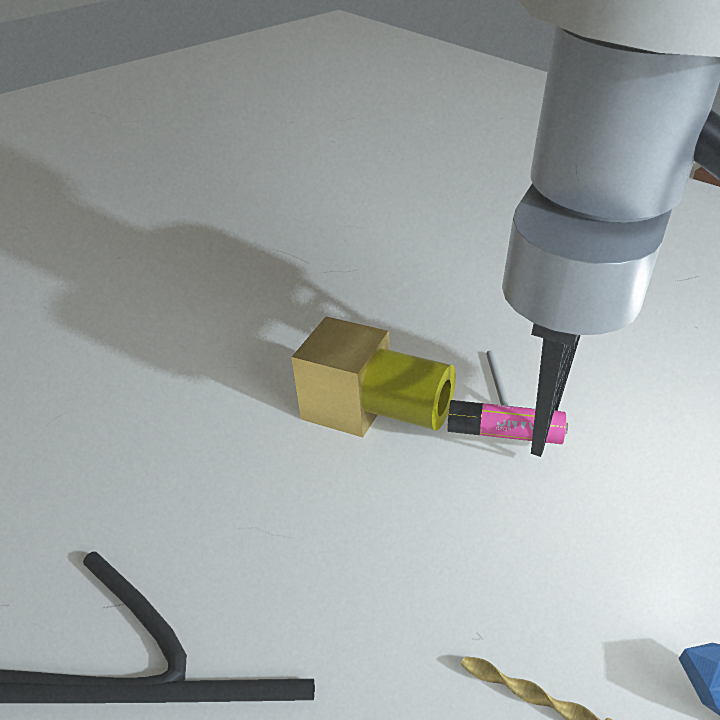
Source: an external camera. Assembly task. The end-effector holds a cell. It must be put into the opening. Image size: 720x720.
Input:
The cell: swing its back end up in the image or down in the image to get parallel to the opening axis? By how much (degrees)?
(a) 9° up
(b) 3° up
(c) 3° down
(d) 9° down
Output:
d

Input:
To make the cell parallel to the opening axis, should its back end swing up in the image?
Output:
no

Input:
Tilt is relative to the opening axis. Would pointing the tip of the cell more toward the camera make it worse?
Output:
Yes

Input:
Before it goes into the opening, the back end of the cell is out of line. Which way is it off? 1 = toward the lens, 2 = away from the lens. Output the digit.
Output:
2
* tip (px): (448, 415)
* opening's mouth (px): (444, 397)
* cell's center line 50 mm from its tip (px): (564, 428)
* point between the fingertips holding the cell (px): (542, 439)
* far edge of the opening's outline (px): (448, 399)
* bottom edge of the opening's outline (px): (439, 416)
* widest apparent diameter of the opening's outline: 38 px
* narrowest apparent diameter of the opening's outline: 10 px
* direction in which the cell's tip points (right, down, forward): [-0.98, -0.10, 0.17]
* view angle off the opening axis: 75°
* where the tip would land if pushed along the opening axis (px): (439, 413)
